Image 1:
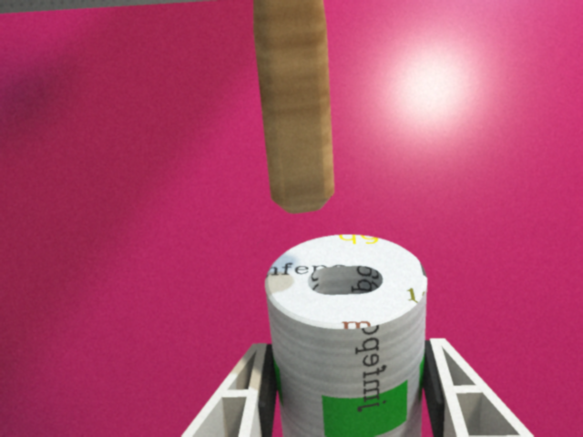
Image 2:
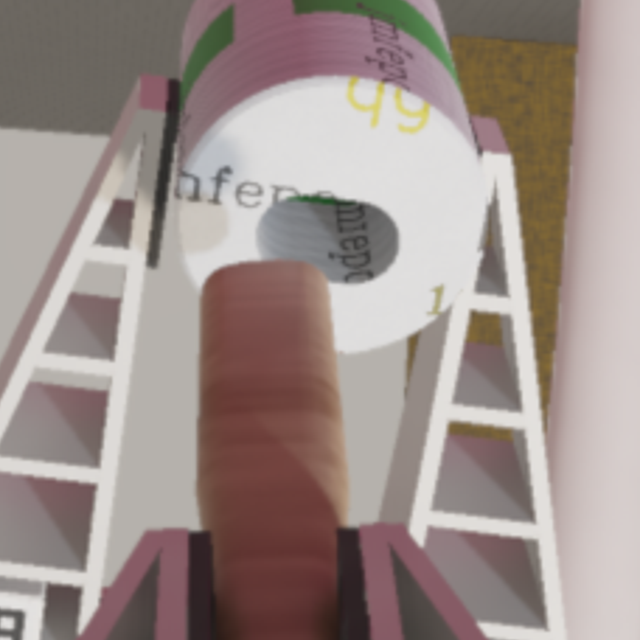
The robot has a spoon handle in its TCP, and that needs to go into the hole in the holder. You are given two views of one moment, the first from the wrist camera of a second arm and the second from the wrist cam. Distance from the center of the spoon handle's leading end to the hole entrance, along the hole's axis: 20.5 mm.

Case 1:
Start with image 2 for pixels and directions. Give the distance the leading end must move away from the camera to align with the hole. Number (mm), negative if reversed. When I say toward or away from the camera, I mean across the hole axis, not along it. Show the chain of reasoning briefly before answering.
Image 2: leading end at x=264, y=279, hole at x=327, y=240
Image 1: leading end at x=303, y=207, hole at x=345, y=279
Let g be the gap along the axis, d the offset away from image 2's camera, and s the offset to the right in image 2
s ≈ -8.8 mm
In image 2 it looks 4.2 mm out along the axis: 0.48 g + 0.88 d + 0.03 s = 4.2
In image 1 it looks 19.2 mm out along the axis: 0.82 g - 0.56 d + 0.13 s = 19.2
Solving: g = 20.6 mm, d = -6.2 mm
=> 6.2

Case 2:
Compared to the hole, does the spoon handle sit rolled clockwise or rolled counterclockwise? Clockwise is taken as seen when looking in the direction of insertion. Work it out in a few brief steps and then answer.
Across its leading end, its midline runs from x=226, y=280 to x=302, y=277
Matched to the hole, that would run from x=226, y=274 to x=302, y=283
So it's rolled about 11° counterclockwise
=> counterclockwise
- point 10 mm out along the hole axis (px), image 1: x=343, y=248
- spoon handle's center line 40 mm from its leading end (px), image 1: x=291, y=53
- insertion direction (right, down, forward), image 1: [0.08, 0.87, 0.48]
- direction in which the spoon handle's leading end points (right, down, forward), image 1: [0.08, 0.87, 0.48]
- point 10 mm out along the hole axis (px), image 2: x=331, y=275
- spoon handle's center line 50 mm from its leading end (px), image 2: x=273, y=515
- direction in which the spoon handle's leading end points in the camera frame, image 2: [0.05, -0.45, 0.89]
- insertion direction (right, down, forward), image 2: [0.05, -0.45, 0.89]
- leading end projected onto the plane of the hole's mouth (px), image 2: x=261, y=205
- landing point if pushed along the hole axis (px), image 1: x=308, y=272

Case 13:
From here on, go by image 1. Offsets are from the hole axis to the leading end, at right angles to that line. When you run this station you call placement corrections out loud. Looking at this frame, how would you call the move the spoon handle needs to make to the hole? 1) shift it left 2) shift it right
2

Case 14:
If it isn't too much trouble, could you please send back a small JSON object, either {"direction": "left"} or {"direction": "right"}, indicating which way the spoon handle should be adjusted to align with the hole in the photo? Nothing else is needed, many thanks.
{"direction": "right"}
